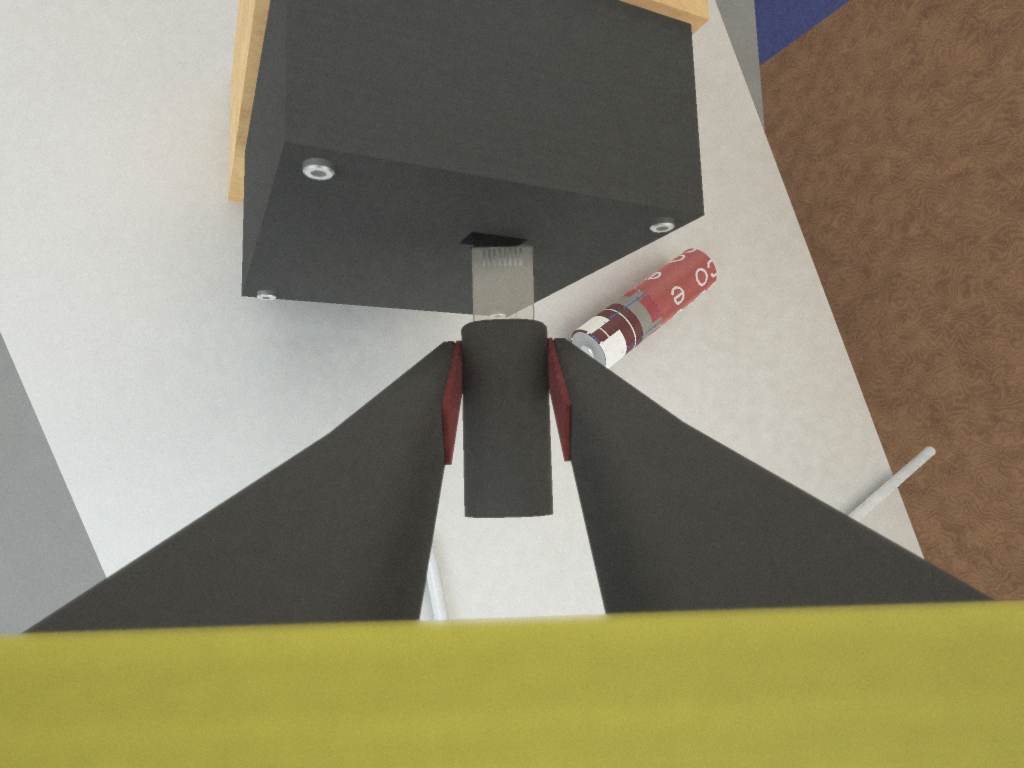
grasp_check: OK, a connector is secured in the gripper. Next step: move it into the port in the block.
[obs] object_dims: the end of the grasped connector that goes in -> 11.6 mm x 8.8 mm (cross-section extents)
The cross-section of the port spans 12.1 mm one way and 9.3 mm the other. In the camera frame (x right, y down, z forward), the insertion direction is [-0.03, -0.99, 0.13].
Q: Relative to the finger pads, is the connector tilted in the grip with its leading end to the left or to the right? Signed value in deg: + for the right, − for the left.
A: 0
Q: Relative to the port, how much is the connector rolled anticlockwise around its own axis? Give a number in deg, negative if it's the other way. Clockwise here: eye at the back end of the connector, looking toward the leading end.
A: 25
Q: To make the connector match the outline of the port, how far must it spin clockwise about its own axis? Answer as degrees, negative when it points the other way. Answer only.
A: 25
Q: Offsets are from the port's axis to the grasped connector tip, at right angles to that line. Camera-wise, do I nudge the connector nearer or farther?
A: farther
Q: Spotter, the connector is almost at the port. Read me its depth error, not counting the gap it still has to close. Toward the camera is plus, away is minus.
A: +3.0 mm
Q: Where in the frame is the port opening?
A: [493, 241]
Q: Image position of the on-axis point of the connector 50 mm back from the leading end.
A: [508, 509]
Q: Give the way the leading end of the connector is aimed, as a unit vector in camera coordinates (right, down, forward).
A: [-0.03, -0.99, 0.12]
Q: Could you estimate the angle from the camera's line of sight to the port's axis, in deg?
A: 71°
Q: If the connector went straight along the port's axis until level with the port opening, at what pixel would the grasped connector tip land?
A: [501, 236]
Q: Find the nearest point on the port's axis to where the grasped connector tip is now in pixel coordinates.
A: [493, 256]
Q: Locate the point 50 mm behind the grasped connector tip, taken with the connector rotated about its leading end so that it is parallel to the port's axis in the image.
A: [509, 509]
